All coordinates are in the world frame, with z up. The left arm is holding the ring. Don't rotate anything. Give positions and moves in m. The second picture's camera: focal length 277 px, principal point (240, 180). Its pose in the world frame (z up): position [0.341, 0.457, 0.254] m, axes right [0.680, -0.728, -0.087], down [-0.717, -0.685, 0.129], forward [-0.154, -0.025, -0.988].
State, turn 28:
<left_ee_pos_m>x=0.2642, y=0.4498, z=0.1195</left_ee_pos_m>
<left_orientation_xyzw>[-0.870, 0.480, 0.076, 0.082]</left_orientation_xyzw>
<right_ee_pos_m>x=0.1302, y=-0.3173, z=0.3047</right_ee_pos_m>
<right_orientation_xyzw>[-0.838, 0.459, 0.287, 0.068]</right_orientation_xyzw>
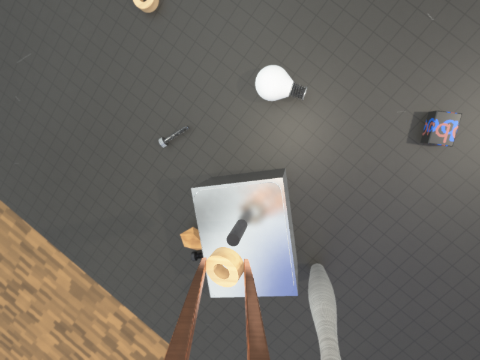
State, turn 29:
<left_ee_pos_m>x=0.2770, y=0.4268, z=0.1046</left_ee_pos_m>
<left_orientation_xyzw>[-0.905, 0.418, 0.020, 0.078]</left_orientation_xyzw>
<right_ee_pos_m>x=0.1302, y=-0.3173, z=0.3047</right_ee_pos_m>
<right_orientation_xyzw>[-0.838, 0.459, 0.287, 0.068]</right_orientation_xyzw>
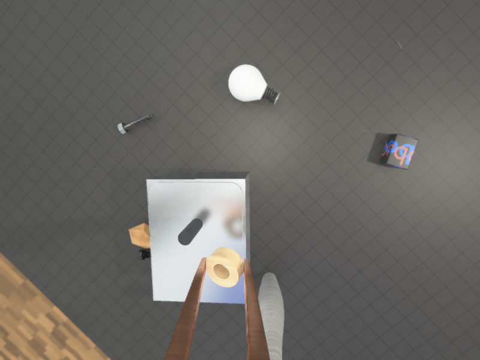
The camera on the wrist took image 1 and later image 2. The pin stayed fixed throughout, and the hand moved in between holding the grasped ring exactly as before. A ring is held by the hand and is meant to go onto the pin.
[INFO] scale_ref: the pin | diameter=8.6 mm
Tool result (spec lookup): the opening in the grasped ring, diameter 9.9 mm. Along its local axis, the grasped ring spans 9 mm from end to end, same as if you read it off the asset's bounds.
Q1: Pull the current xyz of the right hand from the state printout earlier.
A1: x=0.1302, y=-0.3173, z=0.3047

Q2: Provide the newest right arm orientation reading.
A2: [-0.838, 0.459, 0.287, 0.068]

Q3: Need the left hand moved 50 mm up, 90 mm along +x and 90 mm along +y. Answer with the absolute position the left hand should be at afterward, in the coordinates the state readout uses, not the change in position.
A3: x=0.3670, y=0.5168, z=0.1546
